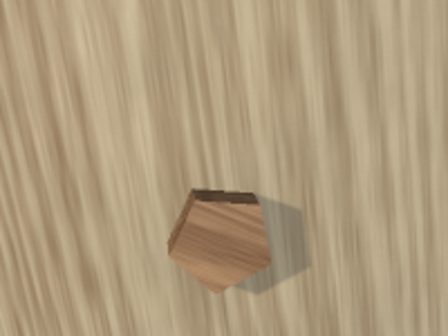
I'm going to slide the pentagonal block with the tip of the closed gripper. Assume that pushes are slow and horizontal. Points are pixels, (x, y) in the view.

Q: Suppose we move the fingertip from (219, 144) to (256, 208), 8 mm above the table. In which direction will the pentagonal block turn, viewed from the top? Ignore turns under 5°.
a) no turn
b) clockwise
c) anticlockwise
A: b

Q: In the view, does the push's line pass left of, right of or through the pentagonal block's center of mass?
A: Right of it

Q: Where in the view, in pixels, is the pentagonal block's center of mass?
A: (220, 237)

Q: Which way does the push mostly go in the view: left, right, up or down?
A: down
